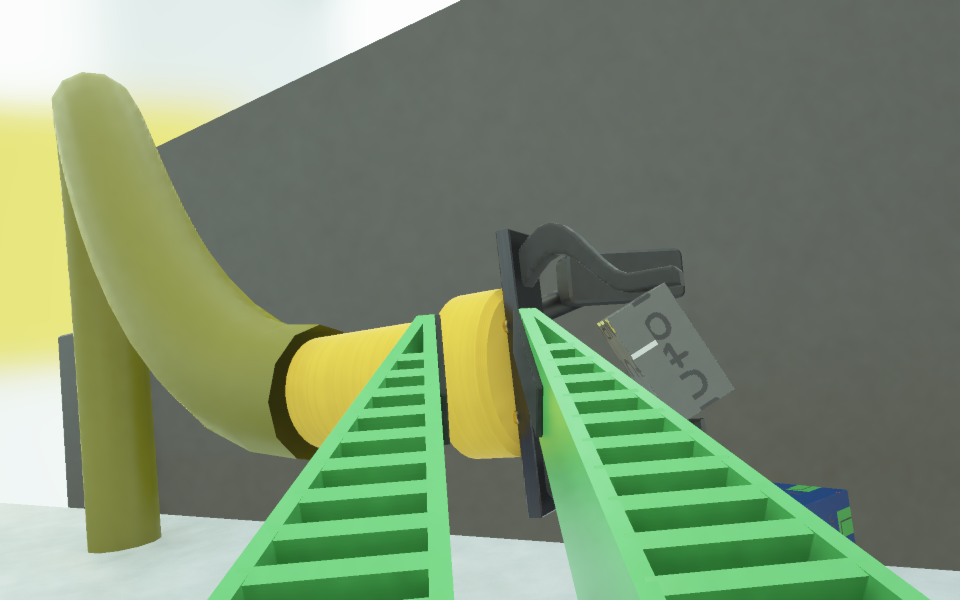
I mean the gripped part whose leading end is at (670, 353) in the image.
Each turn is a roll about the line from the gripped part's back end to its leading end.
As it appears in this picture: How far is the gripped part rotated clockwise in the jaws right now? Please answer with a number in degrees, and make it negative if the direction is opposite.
-26
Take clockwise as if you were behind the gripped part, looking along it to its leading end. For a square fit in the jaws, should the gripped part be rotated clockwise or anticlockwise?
Anticlockwise
